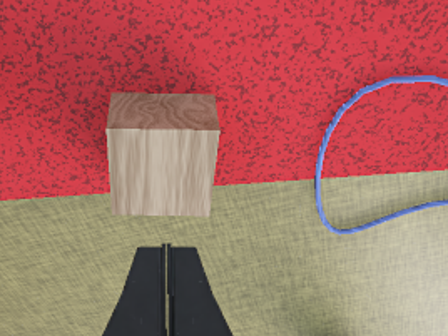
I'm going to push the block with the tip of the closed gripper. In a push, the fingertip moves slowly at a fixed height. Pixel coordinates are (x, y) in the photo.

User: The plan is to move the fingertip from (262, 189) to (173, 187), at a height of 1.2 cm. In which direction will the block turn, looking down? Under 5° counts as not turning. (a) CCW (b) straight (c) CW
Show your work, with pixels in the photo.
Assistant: In the photo, it goes mostly left.
The center of mass is at (161, 156). Projected to the push's height, it's at (161, 149).
The push's line passes below the center of mass.
Pushing left, below the center of mass, turns it clockwise.
Answer: c
